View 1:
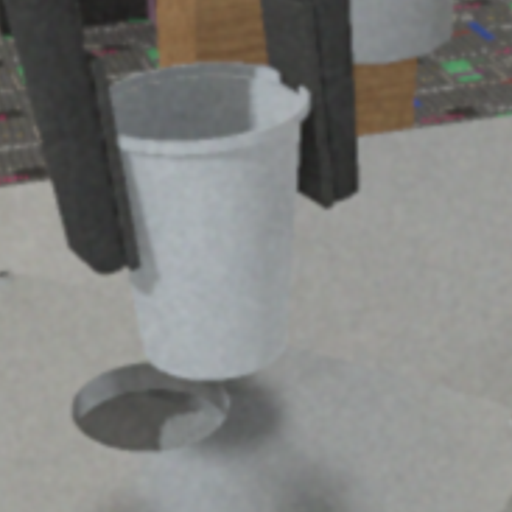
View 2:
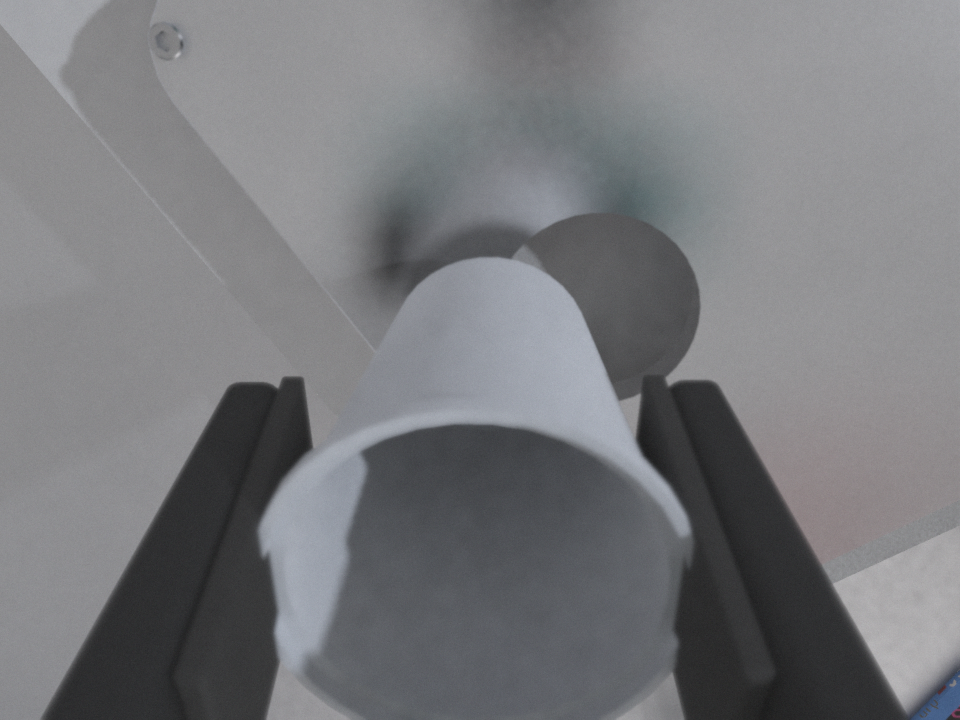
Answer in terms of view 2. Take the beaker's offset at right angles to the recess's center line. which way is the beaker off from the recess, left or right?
left
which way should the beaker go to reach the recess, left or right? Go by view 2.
right
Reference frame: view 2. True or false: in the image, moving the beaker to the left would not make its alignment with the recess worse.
False
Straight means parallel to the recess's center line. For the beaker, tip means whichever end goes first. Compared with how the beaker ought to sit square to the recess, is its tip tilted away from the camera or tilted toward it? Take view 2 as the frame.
Toward it
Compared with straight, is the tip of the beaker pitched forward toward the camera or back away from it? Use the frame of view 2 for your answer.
The tip is pitched forward toward the camera.
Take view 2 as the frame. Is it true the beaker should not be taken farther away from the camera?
Yes
